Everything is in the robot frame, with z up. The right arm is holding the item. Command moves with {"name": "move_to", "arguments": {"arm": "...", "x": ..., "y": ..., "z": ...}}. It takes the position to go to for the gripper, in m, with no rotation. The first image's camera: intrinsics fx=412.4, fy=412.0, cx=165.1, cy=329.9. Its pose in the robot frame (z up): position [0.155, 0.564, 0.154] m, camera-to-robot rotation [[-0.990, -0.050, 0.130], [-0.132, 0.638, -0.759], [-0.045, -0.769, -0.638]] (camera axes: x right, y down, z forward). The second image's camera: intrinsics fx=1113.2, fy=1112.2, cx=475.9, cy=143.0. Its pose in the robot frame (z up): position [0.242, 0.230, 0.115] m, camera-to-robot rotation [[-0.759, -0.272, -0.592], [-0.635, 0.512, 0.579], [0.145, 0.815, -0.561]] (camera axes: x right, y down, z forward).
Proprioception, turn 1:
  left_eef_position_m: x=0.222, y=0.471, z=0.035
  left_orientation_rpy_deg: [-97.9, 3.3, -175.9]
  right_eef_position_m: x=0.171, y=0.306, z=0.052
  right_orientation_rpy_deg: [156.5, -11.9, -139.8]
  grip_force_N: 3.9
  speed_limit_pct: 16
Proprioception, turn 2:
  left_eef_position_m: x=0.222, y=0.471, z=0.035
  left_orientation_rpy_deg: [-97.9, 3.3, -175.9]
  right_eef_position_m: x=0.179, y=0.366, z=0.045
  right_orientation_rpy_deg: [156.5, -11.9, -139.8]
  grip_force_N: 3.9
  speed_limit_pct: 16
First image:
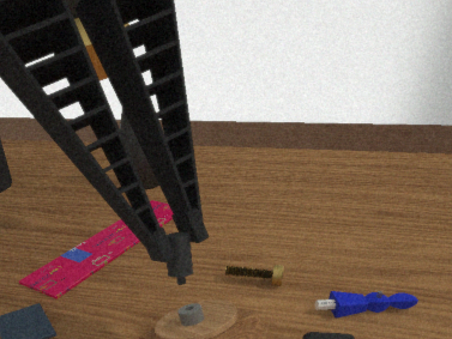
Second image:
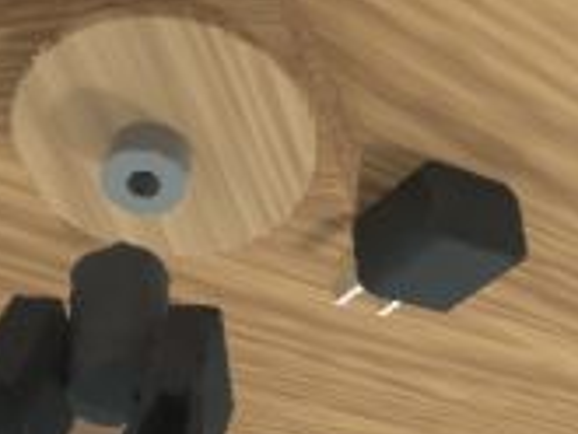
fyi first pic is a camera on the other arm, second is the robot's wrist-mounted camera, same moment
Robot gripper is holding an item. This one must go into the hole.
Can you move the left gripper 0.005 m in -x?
{"name": "move_to", "arguments": {"arm": "left", "x": 0.217, "y": 0.471, "z": 0.035}}
